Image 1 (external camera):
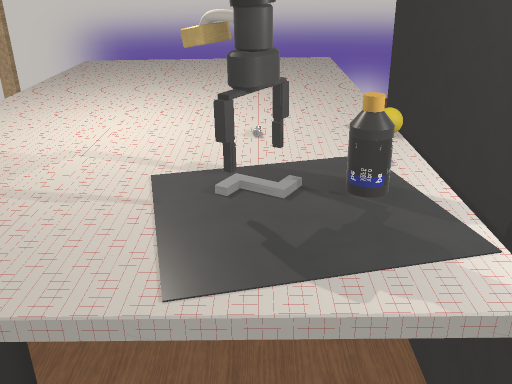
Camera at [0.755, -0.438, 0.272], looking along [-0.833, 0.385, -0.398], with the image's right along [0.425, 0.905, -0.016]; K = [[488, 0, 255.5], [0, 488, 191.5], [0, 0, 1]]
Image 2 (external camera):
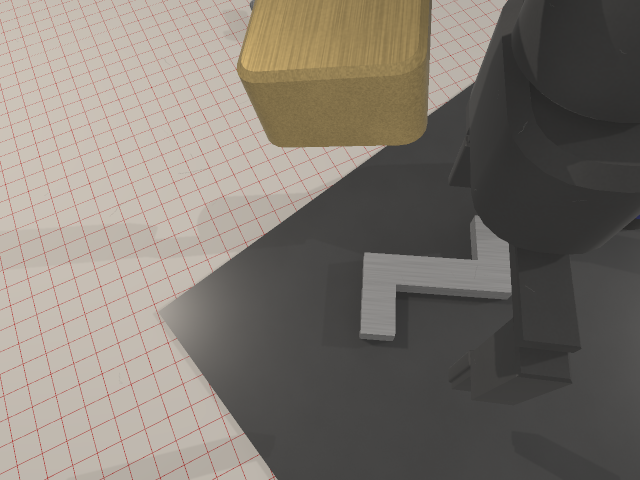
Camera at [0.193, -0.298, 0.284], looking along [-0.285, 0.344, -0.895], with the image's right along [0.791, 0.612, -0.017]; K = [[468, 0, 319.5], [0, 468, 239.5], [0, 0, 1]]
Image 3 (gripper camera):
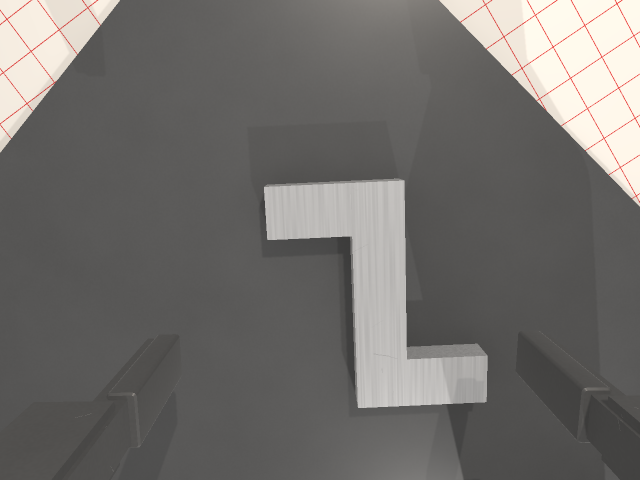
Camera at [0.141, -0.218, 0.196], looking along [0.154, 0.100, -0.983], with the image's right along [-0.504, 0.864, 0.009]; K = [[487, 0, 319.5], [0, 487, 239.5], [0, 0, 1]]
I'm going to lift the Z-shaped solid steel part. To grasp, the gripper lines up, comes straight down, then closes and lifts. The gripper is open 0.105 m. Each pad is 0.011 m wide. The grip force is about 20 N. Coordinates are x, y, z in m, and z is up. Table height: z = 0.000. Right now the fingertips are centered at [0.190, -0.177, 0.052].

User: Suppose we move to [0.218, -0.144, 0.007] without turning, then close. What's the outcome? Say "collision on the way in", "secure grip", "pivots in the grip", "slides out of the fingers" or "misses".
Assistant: secure grip

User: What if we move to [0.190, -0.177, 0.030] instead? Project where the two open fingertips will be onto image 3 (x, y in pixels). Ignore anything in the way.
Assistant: [198, 329] and [490, 326]

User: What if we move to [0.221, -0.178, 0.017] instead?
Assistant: [166, 380] and [433, 377]

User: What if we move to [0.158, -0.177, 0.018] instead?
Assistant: [246, 246] and [528, 244]

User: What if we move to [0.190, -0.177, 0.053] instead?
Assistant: [180, 355] and [516, 352]

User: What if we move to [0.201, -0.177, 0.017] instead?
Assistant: [193, 338] and [464, 336]

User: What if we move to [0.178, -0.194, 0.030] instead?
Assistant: [172, 277] and [471, 275]
